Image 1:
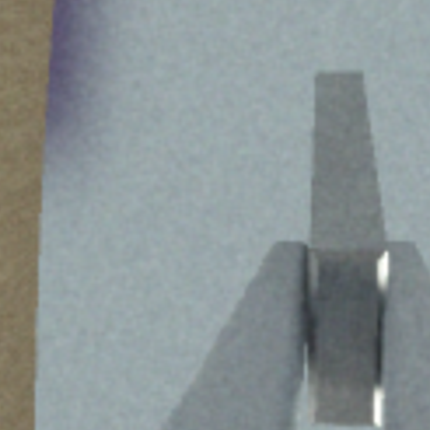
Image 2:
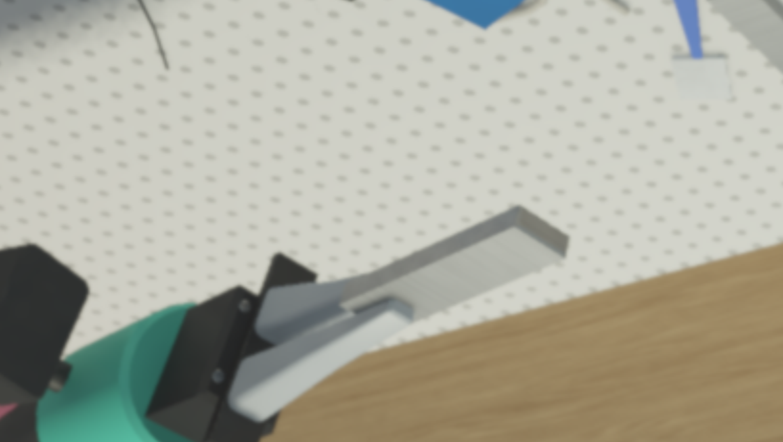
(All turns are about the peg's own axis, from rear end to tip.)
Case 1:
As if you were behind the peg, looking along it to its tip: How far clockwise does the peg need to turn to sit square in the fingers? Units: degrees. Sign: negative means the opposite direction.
-2
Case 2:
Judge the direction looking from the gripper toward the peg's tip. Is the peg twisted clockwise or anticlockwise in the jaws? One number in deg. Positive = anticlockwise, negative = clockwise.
-2
